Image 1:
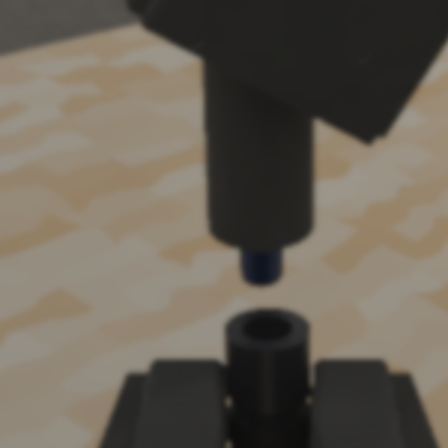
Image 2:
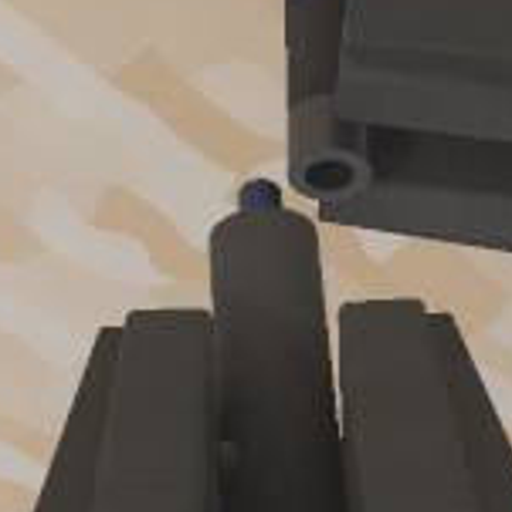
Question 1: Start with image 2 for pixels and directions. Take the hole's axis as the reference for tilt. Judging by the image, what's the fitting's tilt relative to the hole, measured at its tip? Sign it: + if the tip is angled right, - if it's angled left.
-4°
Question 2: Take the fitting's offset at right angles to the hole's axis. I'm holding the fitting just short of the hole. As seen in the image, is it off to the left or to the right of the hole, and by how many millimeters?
To the left, 5.8 mm
